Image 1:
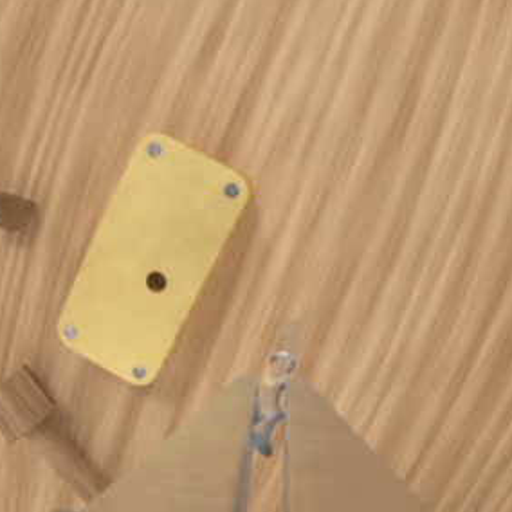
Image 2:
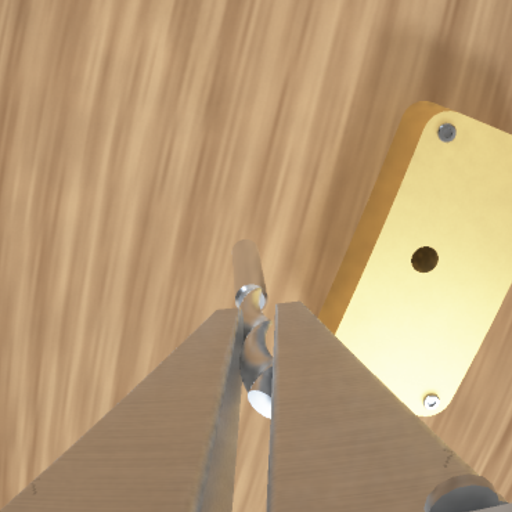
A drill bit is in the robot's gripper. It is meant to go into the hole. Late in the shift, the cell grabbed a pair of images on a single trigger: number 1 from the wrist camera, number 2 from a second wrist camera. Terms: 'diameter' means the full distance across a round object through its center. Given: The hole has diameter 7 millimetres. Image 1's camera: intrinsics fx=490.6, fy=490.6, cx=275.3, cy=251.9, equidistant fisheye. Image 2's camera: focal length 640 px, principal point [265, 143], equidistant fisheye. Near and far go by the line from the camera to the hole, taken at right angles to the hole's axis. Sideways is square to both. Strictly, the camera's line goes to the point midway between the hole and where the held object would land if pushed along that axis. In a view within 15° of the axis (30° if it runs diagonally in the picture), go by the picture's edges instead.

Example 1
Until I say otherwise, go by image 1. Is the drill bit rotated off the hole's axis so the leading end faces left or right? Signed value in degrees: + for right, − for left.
5

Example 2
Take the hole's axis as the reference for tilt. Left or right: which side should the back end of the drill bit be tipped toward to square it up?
Right
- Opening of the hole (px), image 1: [156, 282]
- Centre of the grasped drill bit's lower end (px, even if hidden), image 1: [291, 326]
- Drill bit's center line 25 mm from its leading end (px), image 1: [283, 357]
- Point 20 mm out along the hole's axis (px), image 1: [138, 297]
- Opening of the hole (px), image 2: [424, 259]
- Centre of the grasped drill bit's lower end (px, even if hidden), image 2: [245, 251]
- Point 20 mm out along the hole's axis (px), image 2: [444, 289]
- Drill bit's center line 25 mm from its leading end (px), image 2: [250, 291]
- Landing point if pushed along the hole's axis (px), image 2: [247, 239]
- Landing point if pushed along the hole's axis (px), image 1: [291, 318]

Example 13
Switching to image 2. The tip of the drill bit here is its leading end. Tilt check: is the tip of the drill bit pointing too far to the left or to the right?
left

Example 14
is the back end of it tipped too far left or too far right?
right
